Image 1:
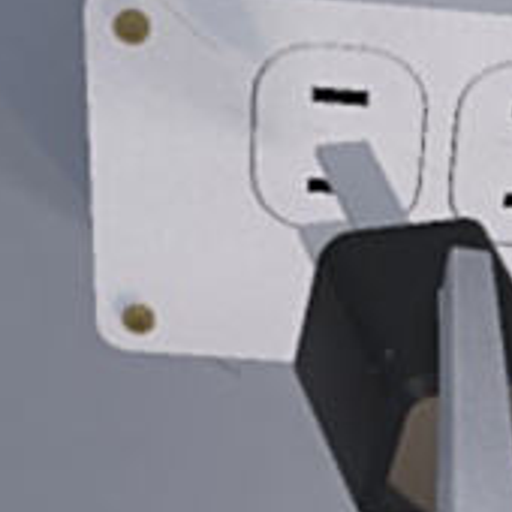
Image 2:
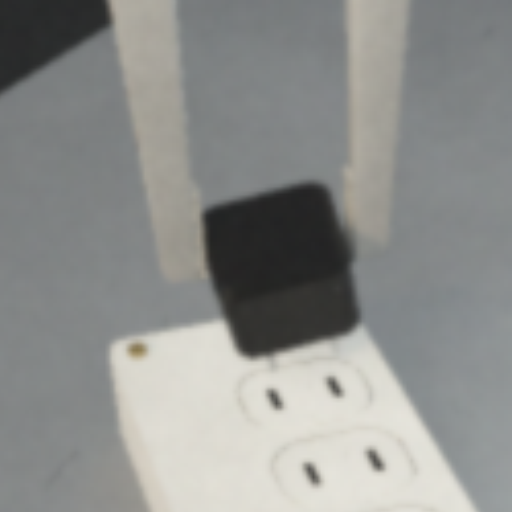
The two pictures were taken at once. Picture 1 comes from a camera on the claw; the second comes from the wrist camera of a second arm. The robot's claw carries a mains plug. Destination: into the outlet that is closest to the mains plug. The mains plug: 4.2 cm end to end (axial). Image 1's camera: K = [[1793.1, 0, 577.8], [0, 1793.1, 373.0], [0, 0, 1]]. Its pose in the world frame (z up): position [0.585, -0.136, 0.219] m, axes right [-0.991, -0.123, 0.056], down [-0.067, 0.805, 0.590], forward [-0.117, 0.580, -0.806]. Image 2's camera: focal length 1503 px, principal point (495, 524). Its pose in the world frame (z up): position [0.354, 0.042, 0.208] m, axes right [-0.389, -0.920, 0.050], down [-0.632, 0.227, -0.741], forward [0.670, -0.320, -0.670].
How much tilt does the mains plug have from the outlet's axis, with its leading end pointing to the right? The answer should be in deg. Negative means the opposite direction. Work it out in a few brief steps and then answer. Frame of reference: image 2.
Leading end at (302, 349)
30 mm back along its center line: (281, 271)
If it were straight, that would be at (296, 217)
The difference has a component of 17.3 px to the left
At about 5.52 px/mm, that's 17.3 / 5.52 = 3.1 mm
Its tail end leans asin(3.1 / 30) = 6° that way, so its leading end points to the right
=> 6
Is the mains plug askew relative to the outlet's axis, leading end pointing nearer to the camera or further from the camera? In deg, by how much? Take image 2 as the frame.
further, 26°
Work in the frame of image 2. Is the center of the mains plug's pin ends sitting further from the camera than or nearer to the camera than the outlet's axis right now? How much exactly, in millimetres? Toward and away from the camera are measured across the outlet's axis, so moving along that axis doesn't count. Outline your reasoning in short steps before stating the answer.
Image 2: leading end at (302, 349), outlet at (304, 393)
Image 1: leading end at (330, 185), outlet at (337, 142)
Let g be the gap along the axis, d the offset away from image 2's camera, and s the offset to the right in image 2
s ≈ -0.1 mm
In image 2 it looks 8.6 mm out along the axis: 0.8 g + 0.6 d = 8.6
In image 1 it looks -0.3 mm across the axis (right is positive): -0.97 d + 0.23 s = -0.3
Solving: g = 10.5 mm, d = 0.3 mm
=> further, 0.3 mm
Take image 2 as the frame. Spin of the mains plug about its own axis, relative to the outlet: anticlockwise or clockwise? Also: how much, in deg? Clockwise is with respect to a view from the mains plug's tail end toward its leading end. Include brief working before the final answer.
Across its leading end, its midline runs from (267, 359) to (336, 340)
Matched to the outlet, that would run from (268, 362) to (335, 337)
So it's rolled about 6° clockwise
=> clockwise, 6°
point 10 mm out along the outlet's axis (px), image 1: (333, 183)
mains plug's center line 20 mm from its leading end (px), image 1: (390, 304)
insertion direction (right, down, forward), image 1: [-0.06, -0.59, 0.81]
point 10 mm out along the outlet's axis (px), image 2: (302, 352)
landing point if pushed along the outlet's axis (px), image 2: (304, 392)
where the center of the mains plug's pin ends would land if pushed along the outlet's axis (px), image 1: (335, 142)
